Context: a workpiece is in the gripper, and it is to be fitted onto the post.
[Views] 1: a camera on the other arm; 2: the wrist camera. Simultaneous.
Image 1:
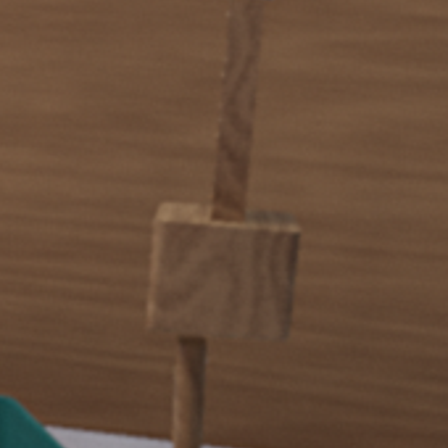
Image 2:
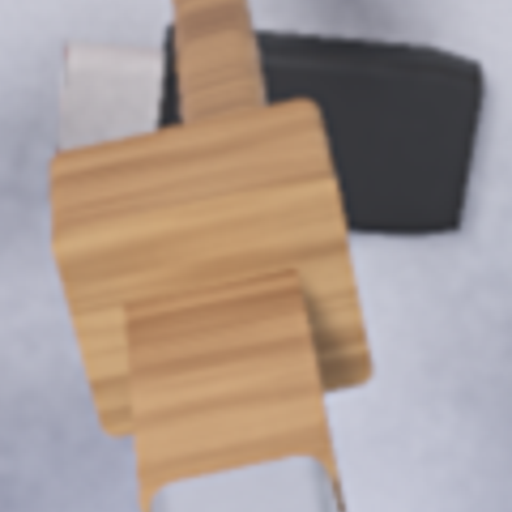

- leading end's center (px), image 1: (217, 320)
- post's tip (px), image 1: (192, 340)
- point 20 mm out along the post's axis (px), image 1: (201, 151)
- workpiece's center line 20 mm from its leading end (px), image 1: (235, 127)
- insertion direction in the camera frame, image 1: [-0.04, 0.96, 0.29]
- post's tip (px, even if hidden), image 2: (230, 162)
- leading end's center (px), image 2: (204, 226)
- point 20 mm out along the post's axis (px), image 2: (249, 304)
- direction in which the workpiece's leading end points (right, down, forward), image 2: [-0.11, -0.55, 0.83]
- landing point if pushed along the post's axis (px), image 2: (202, 207)
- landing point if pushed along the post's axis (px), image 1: (216, 346)

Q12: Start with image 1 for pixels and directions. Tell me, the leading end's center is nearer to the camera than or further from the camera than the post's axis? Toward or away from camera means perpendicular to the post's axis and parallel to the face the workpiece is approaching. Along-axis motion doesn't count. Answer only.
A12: nearer

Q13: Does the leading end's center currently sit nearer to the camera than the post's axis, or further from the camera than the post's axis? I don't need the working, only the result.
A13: nearer

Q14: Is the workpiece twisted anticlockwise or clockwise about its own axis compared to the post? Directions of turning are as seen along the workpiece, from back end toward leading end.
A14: clockwise

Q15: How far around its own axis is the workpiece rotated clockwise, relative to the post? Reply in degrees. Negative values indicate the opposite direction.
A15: 4.1
